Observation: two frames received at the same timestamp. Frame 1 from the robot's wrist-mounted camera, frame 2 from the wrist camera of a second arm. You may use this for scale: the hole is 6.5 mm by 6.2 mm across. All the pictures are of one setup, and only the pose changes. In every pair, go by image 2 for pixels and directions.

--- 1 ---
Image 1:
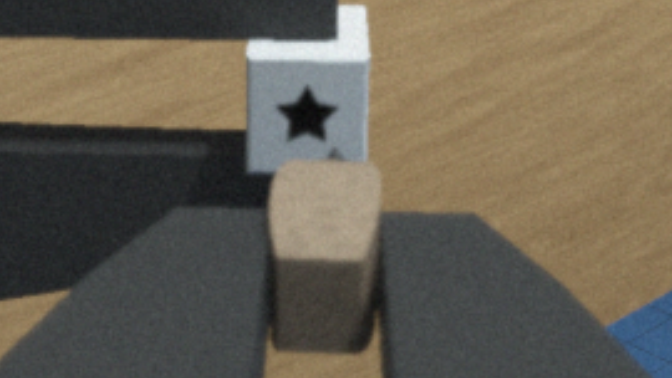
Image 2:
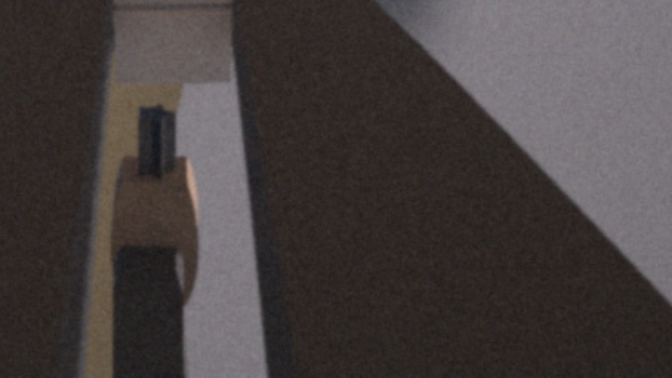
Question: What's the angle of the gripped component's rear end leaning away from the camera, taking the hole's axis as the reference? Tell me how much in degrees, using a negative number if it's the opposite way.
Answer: -2
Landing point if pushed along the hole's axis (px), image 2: (153, 48)

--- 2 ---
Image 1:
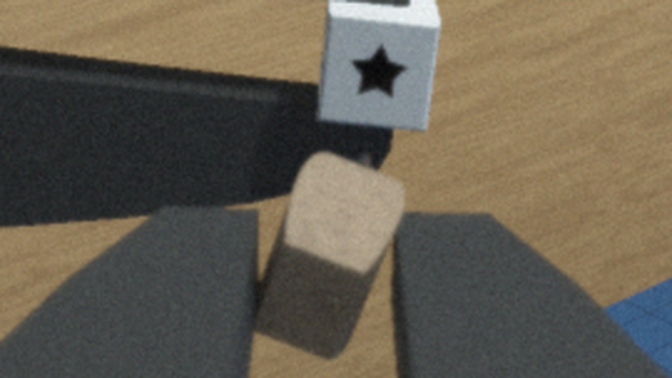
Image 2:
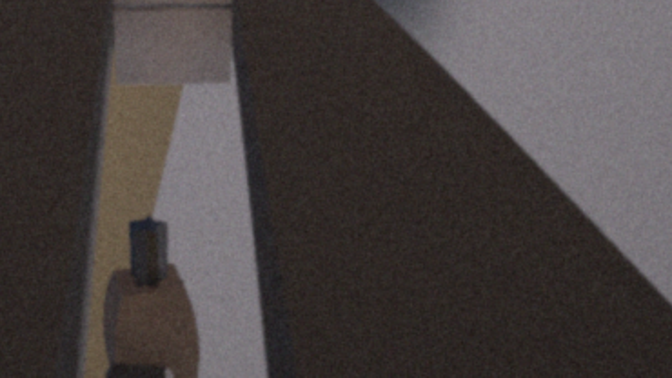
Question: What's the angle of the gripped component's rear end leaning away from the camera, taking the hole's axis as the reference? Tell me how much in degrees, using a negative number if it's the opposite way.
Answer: -9
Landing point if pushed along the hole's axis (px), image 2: (143, 68)

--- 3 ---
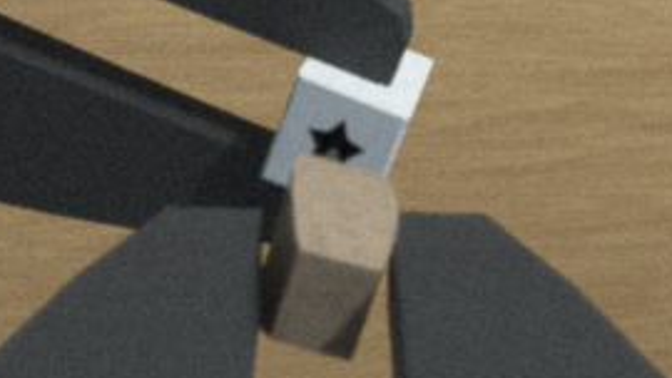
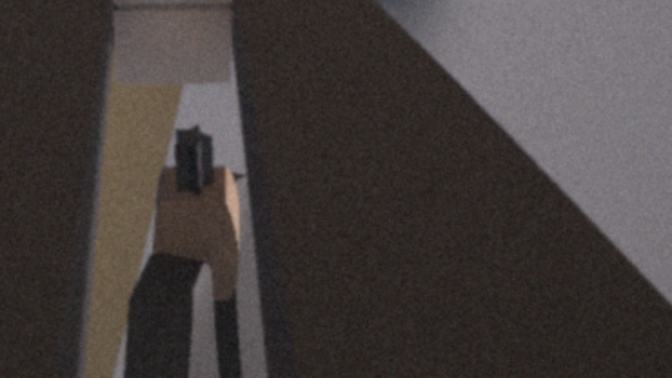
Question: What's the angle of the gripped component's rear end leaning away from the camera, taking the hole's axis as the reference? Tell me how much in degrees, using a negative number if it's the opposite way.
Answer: 10
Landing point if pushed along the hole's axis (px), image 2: (191, 56)

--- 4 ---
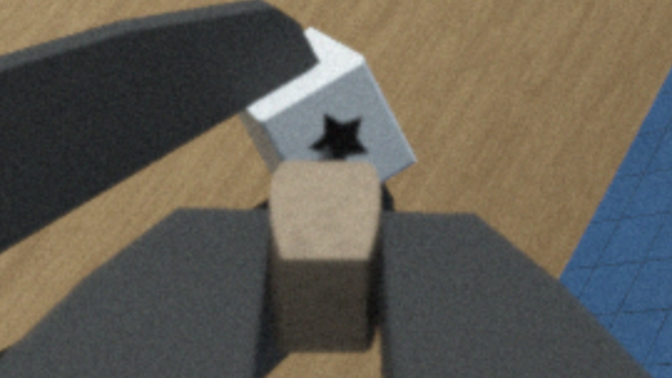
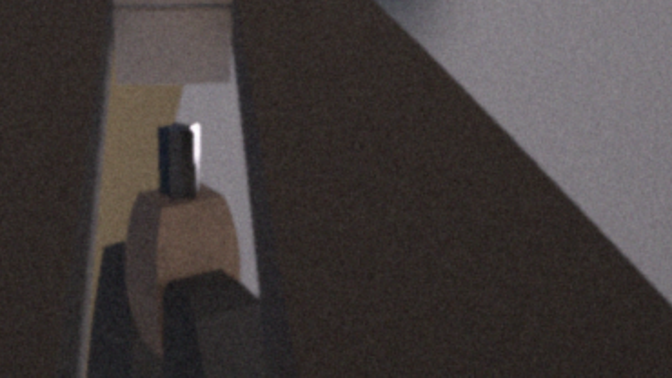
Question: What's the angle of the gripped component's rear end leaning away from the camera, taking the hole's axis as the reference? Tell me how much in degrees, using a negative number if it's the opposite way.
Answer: -17
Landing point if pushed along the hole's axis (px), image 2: (178, 73)

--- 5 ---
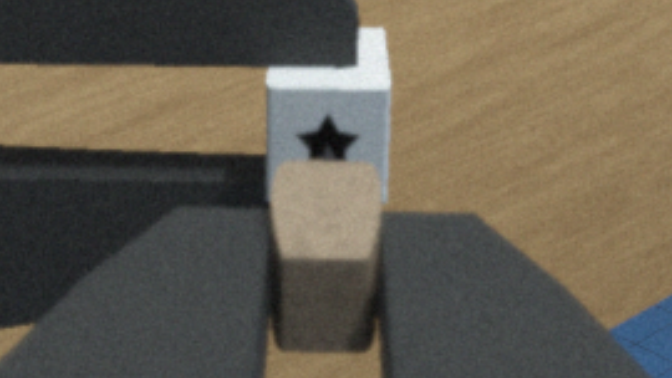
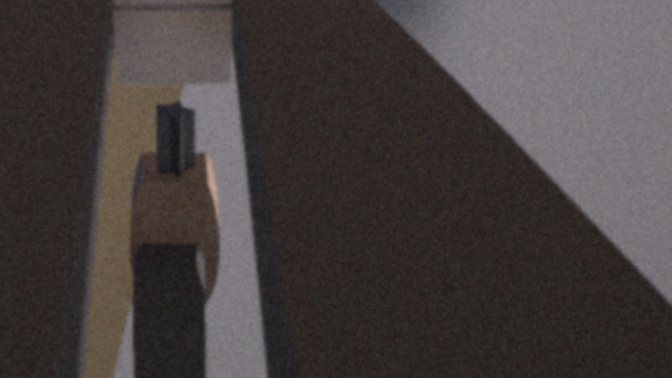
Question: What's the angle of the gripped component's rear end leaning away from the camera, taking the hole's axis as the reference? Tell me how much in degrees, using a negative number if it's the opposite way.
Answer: 0
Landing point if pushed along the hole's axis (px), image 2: (173, 59)

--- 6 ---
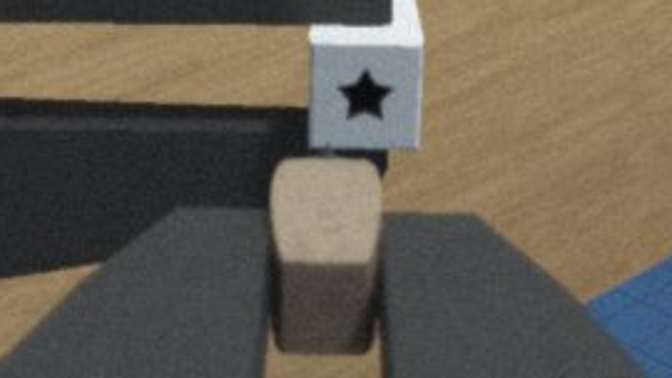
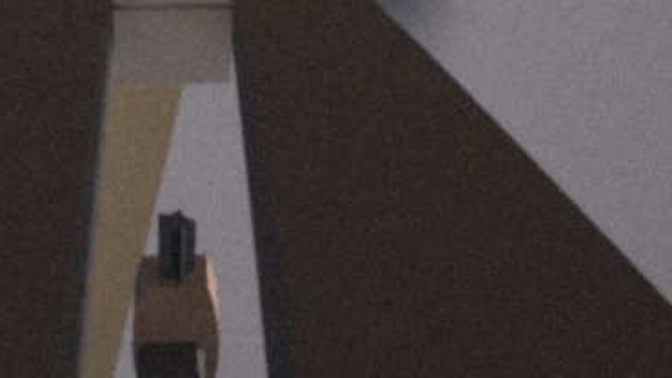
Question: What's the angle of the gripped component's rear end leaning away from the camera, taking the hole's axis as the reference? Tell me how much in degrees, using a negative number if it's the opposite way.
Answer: 0
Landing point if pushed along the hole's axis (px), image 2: (173, 76)
